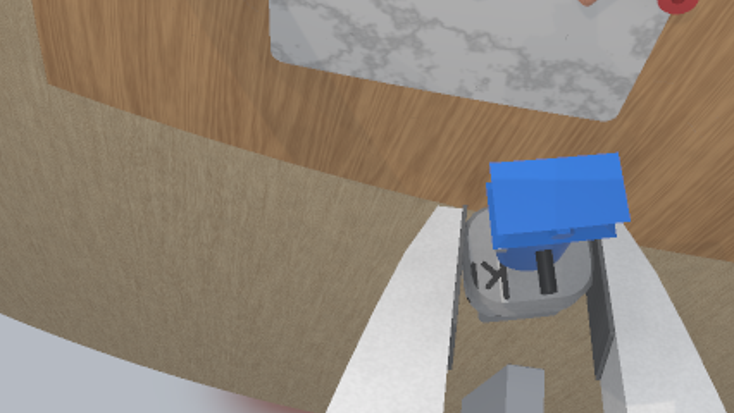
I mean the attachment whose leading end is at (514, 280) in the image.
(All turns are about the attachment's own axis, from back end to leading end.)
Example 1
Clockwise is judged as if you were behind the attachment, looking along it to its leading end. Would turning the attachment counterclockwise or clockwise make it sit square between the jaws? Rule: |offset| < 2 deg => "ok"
clockwise
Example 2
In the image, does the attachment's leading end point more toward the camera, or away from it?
away
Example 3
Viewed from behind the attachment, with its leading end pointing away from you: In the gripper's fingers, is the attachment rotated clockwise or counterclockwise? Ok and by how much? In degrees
10.7 deg counterclockwise
